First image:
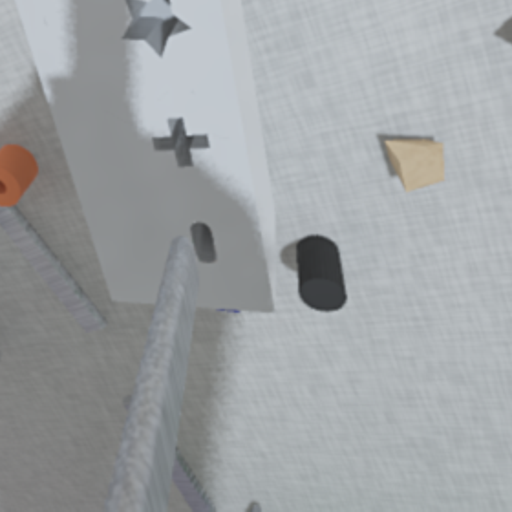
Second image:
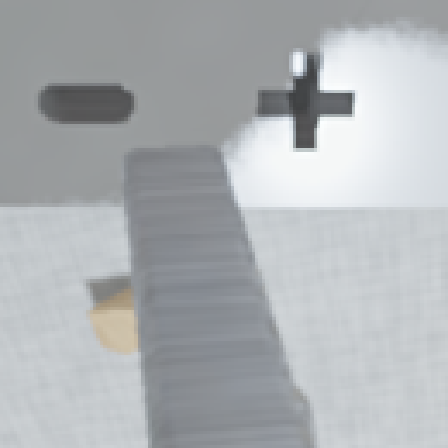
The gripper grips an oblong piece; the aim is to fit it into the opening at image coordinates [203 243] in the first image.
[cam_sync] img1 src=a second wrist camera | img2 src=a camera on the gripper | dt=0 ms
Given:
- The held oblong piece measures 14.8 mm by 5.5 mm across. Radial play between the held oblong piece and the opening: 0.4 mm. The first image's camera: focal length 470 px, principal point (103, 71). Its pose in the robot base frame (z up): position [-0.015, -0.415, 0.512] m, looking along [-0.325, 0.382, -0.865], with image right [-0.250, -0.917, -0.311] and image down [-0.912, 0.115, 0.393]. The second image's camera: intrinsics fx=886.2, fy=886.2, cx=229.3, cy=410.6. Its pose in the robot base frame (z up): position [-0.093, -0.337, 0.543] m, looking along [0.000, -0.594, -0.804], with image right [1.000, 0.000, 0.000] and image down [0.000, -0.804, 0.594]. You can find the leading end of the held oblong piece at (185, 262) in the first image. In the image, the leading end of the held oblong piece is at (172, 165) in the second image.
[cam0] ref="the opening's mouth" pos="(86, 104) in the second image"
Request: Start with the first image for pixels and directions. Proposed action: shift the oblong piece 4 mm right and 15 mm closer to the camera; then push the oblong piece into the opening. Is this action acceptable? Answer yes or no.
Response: No. That move goes the wrong way. Tilt the oblong piece's tail end 9° farther from the camera, pivoting on its leading end. Move the oblong piece 4 mm right and 15 mm farther from the camera. Then push it straight in.
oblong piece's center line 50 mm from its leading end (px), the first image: (144, 470)
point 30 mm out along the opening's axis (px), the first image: (188, 329)
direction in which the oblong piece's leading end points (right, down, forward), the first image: [0.28, -0.26, 0.92]
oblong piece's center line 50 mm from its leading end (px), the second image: (218, 384)
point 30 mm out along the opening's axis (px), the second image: (57, 175)
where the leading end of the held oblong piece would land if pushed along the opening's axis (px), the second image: (180, 111)
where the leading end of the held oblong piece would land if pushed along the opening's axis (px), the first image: (198, 202)

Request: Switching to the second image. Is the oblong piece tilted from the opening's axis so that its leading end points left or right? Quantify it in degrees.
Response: left, 9°

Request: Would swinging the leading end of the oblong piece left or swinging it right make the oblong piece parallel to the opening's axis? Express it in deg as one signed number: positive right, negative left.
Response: +9
